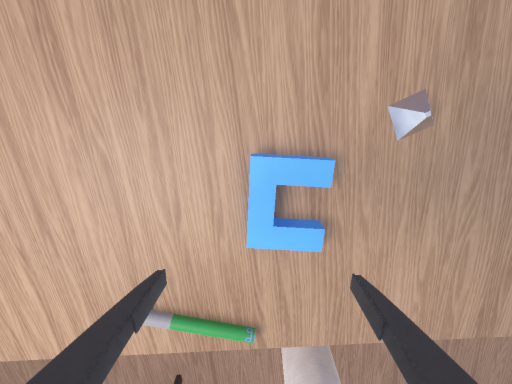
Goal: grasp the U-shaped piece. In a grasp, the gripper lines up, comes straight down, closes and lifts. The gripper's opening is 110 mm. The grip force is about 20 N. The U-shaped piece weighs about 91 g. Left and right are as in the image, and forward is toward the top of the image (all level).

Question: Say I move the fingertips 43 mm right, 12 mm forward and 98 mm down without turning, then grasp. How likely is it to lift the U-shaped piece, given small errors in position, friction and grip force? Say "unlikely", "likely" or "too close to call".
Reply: too close to call
